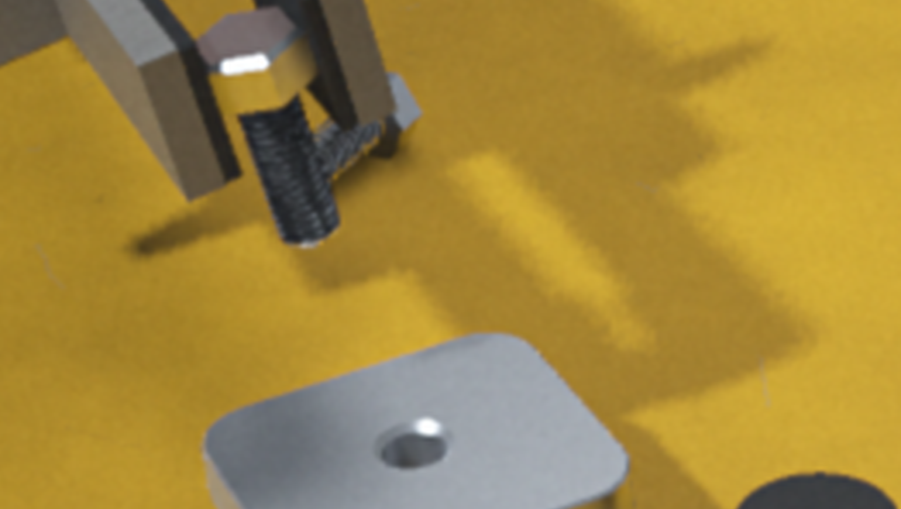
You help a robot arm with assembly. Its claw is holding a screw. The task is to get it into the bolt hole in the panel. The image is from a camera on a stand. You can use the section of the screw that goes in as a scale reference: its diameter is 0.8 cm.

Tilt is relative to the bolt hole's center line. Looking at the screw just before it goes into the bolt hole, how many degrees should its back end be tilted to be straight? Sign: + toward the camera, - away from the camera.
-2°
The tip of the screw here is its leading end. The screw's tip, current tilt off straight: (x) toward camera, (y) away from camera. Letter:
y
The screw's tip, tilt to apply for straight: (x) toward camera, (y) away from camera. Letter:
x
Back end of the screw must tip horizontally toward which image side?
Right
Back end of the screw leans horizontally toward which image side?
Left
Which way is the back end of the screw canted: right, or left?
It's canted left.
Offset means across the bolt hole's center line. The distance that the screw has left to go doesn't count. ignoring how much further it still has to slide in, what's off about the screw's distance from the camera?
it's too far
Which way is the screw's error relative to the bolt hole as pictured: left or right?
Left
